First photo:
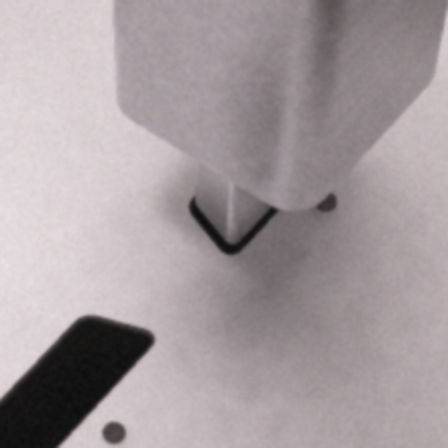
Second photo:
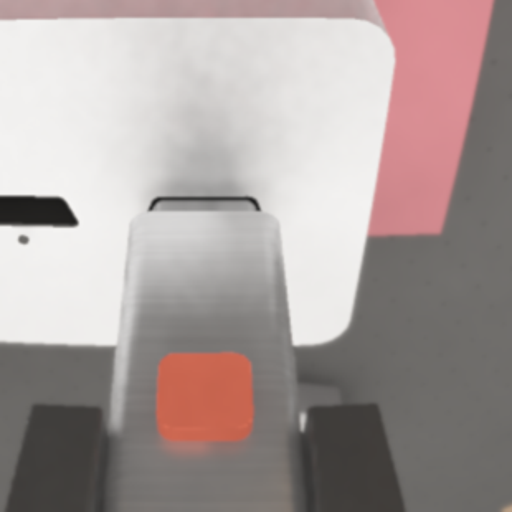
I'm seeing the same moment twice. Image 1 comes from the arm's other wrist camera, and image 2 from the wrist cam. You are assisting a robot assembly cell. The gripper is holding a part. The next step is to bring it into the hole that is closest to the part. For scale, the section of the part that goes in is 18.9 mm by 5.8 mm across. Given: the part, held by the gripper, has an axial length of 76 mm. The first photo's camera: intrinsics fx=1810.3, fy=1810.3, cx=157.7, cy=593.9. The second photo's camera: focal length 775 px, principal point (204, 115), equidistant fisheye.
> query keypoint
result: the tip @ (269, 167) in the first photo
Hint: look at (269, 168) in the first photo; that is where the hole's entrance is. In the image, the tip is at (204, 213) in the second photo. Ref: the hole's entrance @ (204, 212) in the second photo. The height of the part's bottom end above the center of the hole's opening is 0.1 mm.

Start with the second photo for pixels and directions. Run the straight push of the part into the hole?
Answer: Yes. It's lined up and straight, so push it straight in.

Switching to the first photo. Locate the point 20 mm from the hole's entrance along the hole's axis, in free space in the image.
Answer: (282, 6)

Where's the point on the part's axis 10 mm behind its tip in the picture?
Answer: (275, 91)

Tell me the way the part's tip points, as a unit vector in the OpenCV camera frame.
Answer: [0.00, 0.44, 0.90]

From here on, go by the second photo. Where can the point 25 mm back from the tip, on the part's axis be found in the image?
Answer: (204, 334)

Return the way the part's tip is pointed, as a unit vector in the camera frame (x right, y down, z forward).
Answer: [0.00, -0.57, 0.82]

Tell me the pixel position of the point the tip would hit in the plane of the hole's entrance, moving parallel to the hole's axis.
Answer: (204, 212)

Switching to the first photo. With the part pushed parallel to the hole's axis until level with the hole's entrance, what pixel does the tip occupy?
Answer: (269, 168)

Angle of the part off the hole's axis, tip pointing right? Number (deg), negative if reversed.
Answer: 0.0
